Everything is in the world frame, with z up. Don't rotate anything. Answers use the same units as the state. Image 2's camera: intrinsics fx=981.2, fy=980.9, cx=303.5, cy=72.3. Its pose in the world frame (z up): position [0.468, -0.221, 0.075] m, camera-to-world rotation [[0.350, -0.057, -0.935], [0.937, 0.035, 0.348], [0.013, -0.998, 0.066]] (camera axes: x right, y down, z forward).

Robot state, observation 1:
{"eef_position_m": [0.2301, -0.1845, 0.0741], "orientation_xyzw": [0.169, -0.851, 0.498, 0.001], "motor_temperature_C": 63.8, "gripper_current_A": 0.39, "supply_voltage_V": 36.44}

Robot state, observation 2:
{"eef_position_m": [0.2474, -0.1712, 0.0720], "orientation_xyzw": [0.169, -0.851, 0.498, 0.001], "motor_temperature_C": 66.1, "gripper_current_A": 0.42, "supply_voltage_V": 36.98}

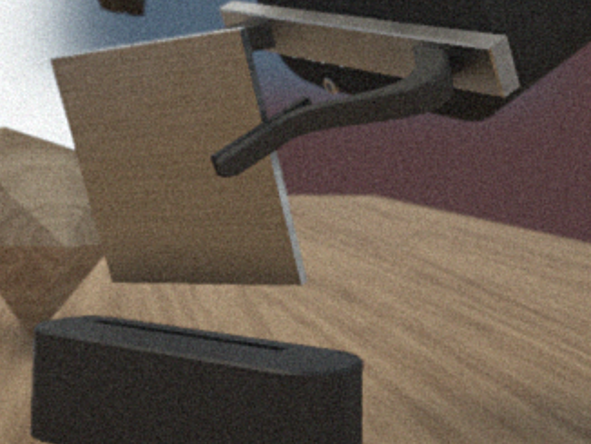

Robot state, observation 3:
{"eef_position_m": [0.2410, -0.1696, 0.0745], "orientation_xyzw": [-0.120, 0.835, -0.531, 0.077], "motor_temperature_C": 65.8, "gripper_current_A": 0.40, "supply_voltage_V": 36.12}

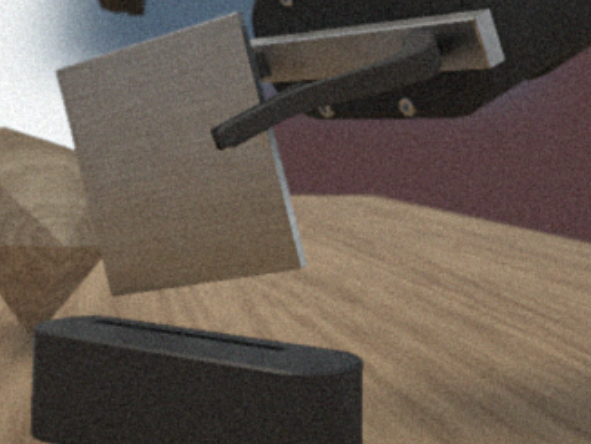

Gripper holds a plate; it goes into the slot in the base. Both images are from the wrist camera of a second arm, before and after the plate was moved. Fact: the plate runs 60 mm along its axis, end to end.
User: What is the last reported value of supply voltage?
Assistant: 36.12 V
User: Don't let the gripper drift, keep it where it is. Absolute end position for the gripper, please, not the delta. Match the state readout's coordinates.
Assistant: [0.2410, -0.1696, 0.0745]
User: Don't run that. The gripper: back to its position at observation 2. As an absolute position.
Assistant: [0.2474, -0.1712, 0.0720]
